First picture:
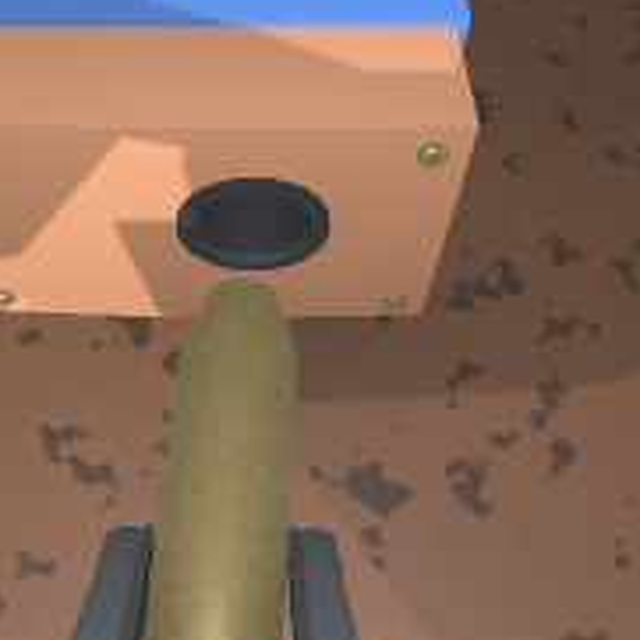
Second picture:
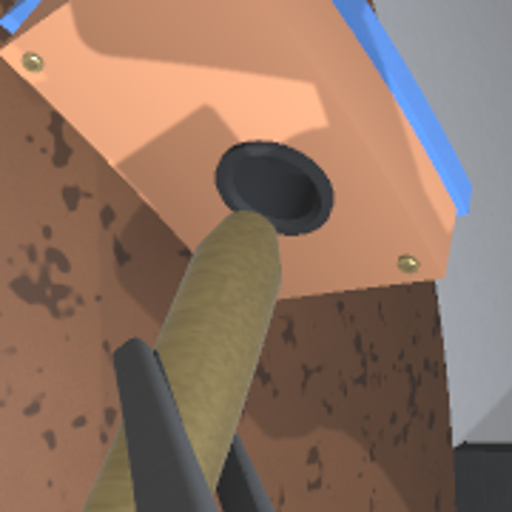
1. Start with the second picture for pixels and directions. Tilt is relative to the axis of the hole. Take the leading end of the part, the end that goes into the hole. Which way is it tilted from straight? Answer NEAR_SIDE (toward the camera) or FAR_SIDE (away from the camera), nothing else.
FAR_SIDE

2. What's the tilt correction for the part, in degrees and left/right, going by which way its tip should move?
2.3° right

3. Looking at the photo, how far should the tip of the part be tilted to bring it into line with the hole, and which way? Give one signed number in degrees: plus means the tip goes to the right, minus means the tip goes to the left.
2.3°

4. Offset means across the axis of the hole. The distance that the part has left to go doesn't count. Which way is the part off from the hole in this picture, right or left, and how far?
Left, 1 mm

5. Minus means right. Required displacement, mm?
-1 mm
